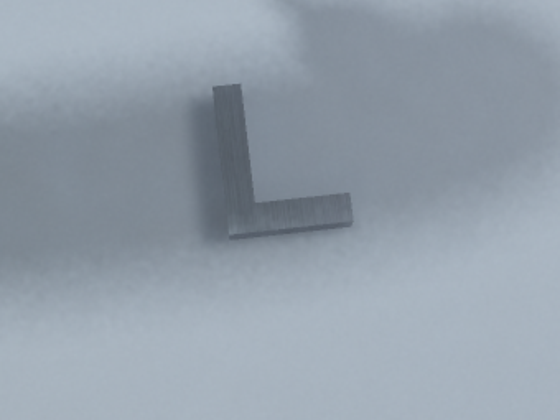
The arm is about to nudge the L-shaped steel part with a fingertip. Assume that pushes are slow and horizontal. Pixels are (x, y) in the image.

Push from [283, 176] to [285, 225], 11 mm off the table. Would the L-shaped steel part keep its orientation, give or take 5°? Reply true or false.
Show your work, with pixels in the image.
In the image, it goes mostly down.
The center of mass is at [261, 181].
The push's line passes right of the center of mass.
Pushing down, right of the center of mass, turns it clockwise.
Answer: false
